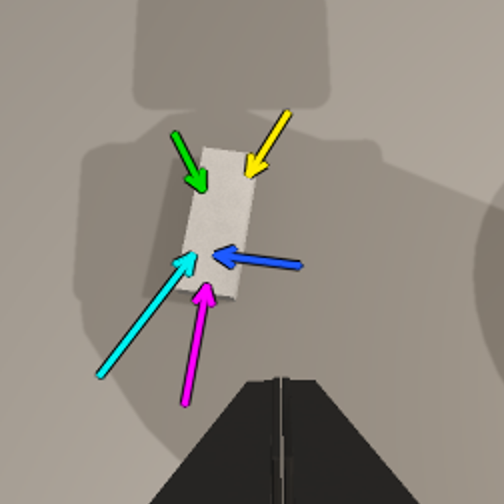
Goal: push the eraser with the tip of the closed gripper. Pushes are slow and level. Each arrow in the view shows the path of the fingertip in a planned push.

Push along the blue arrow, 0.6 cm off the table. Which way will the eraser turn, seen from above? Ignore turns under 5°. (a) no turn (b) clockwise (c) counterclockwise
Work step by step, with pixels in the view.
The push goes from [298, 265] to [216, 255].
In the view, it goes mostly left.
The center of mass is at [219, 222].
The push's line passes below the center of mass.
Pushing left, below the center of mass, turns it clockwise.
Answer: b
